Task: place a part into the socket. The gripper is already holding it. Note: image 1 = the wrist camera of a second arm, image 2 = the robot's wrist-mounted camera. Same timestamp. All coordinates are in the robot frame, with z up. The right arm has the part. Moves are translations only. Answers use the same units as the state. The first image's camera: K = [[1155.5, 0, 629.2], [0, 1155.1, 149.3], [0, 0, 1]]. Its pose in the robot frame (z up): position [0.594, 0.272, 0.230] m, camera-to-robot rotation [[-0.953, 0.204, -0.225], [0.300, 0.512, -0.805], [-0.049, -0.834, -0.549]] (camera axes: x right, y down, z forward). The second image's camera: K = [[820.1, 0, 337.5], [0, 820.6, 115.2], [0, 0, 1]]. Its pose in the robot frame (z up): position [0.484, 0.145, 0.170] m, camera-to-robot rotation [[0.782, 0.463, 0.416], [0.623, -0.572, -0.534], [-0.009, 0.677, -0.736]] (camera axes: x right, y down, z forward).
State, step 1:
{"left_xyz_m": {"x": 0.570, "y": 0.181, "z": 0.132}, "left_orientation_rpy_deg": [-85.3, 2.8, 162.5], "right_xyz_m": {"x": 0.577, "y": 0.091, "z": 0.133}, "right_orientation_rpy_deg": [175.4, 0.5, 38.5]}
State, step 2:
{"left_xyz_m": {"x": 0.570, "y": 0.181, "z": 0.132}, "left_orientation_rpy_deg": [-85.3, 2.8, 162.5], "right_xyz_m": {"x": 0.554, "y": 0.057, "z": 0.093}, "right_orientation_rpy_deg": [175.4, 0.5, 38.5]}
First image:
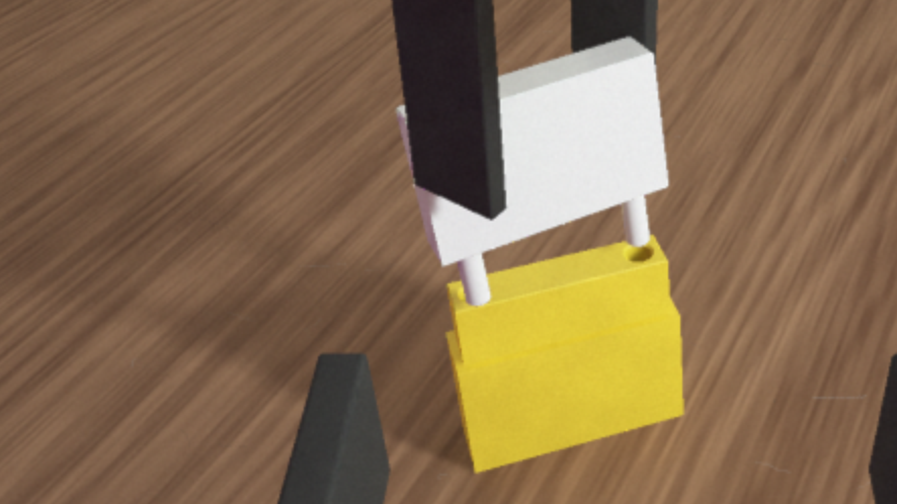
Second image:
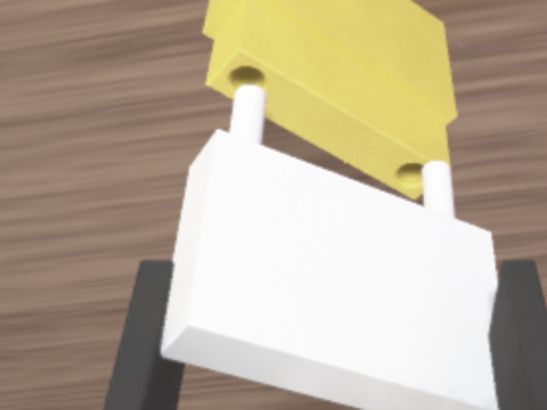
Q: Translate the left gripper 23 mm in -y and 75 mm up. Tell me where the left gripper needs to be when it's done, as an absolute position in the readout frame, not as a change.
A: {"x": 0.570, "y": 0.158, "z": 0.207}
